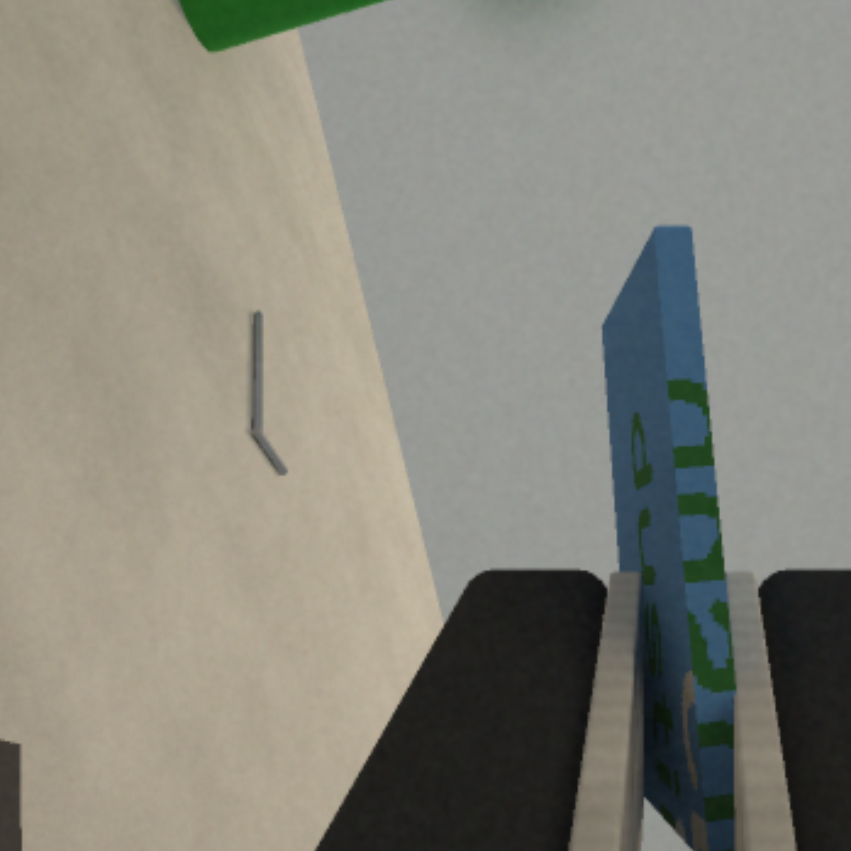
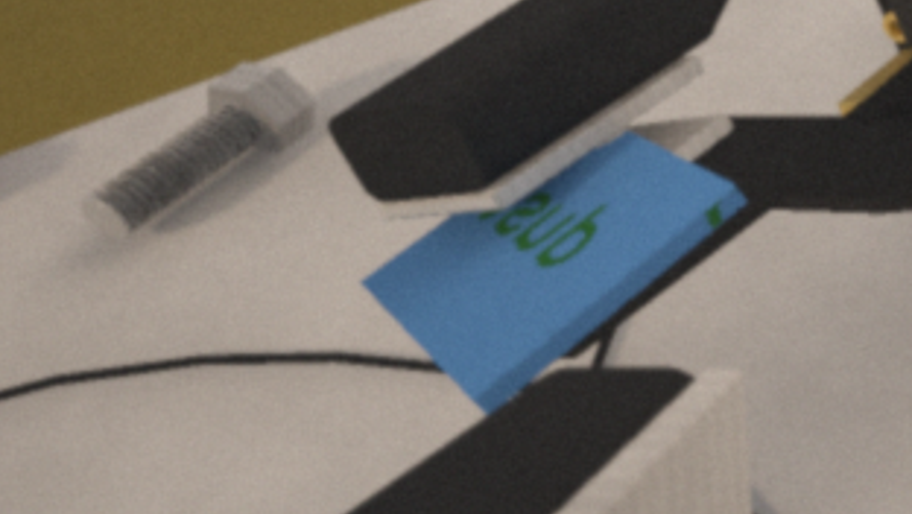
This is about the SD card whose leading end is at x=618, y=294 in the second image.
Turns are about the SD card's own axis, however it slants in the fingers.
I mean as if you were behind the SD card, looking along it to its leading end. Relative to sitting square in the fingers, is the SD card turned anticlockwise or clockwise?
clockwise
